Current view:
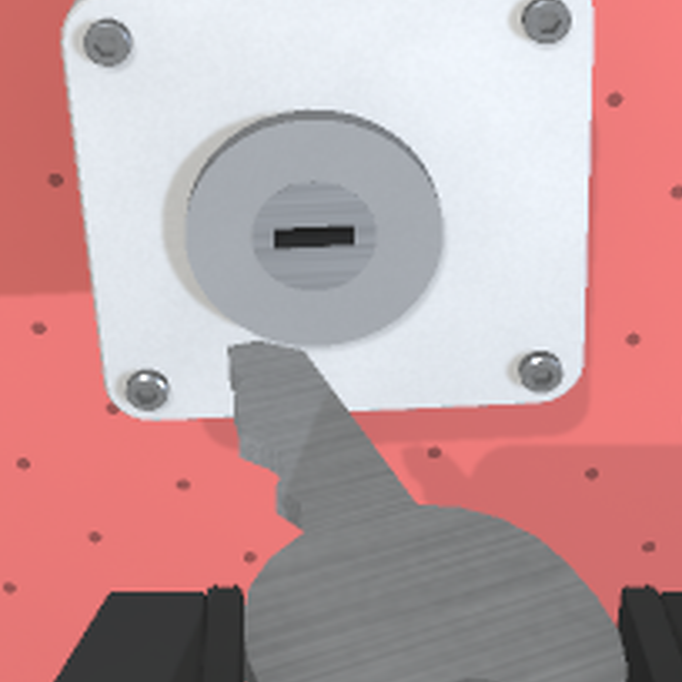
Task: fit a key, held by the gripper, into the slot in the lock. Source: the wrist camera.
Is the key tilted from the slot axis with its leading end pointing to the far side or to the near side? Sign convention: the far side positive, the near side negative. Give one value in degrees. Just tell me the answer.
9

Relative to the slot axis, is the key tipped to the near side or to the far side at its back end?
Near side

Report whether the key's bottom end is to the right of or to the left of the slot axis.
Left

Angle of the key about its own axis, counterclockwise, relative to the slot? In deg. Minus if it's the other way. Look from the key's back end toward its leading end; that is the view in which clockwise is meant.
-3

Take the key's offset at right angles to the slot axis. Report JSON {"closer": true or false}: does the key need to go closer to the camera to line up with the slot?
{"closer": false}

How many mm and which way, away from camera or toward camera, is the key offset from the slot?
11.1 mm toward the camera.
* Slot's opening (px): (314, 237)
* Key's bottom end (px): (243, 354)
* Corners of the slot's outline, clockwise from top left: (273, 228), (353, 224), (354, 245), (274, 249)
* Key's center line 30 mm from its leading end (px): (402, 609)
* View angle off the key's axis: 33°
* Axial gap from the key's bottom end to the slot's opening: 35.6 mm
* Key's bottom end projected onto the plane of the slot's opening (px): (255, 150)
